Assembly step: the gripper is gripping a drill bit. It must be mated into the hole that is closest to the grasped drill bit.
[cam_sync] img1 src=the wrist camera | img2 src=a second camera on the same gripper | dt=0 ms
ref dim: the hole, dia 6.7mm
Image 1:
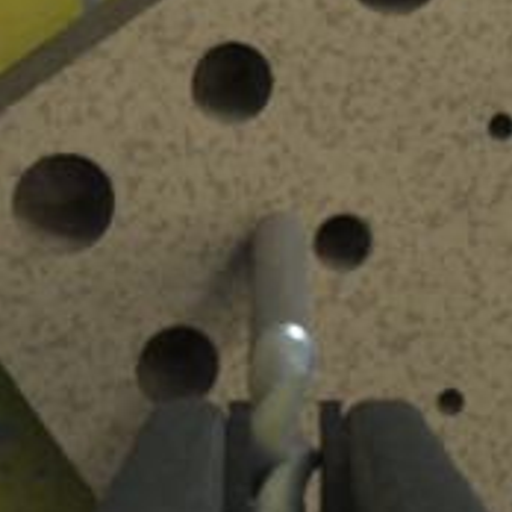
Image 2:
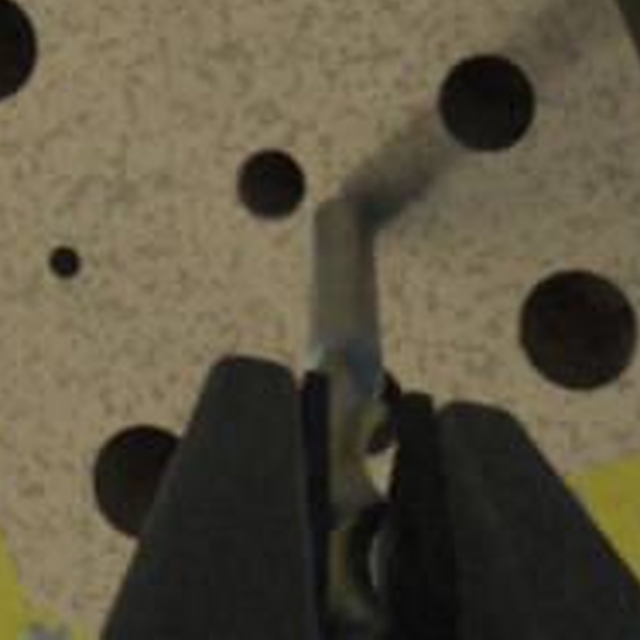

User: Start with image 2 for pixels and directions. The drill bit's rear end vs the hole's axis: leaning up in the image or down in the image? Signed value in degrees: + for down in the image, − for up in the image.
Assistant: 2
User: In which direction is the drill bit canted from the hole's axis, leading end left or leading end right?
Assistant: left
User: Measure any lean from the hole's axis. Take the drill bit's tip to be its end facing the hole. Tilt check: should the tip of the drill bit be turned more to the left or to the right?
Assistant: right
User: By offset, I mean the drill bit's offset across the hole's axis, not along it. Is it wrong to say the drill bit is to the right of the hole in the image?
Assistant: No
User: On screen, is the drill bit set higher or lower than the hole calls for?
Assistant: lower
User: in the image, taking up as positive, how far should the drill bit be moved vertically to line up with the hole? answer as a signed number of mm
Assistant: +3.3 mm
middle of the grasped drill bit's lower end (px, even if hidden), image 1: (278, 236)
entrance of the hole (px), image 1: (342, 245)
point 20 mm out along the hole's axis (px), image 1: (386, 303)
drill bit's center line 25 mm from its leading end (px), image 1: (280, 312)
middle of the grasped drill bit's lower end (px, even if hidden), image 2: (341, 225)
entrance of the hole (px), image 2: (272, 184)
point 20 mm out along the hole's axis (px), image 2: (226, 241)
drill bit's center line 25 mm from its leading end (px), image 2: (343, 320)
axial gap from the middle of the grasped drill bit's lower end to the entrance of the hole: 1.5 mm
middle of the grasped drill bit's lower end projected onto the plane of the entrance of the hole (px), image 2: (344, 221)
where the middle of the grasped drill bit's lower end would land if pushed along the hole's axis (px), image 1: (276, 232)
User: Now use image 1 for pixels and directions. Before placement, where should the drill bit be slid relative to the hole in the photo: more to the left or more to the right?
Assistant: It should be slid more to the right.
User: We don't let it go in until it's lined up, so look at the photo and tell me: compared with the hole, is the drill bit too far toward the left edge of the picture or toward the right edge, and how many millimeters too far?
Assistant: Toward the left edge, 7.7 mm
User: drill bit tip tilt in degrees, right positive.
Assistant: 10
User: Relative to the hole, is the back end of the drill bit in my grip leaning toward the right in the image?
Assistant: No
